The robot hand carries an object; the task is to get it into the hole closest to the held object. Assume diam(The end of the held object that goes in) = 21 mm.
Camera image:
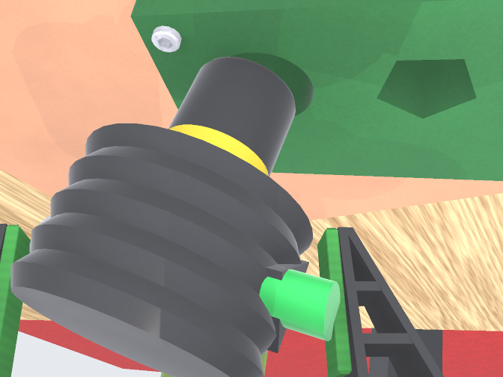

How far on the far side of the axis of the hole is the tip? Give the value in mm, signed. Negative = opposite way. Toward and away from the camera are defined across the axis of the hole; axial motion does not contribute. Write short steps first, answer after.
Tip at (247, 93), hole at (261, 89)
Gap along the axis ≈ 4.5 mm
Pushed straight in, it lands at (250, 75)
Its miss has a component of 11.4 px nearer to the camera
Scale that way ≈ 3.08 px/mm
Offset = 11.4 / 3.08 = 3.7 mm
Answer: -3.7
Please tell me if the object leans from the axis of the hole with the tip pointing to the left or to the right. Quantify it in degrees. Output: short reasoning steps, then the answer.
Tip at (247, 93)
50 mm back along its center line: (137, 325)
If it were straight, that would be at (195, 342)
The difference has a component of 60.2 px to the left
At about 6.23 px/mm, that's 60.2 / 6.23 = 9.7 mm
Its rear end leans asin(9.7 / 50) = 11° that way, so its tip points to the right
Answer: right, 11°
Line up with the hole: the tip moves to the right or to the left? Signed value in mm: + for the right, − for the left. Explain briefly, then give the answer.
Tip at (247, 93), hole at (261, 89)
Gap along the axis ≈ 4.5 mm
Pushed straight in, it lands at (250, 75)
Its miss has a component of 12.7 px to the left
Scale that way ≈ 4.83 px/mm
Offset = 12.7 / 4.83 = 2.6 mm
Answer: 2.6
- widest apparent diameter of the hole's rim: 105 px
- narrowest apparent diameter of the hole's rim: 66 px
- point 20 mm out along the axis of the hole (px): (245, 170)
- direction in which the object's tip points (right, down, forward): [0.37, -0.83, 0.42]
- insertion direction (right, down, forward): [0.18, -0.88, 0.44]
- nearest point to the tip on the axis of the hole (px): (257, 106)
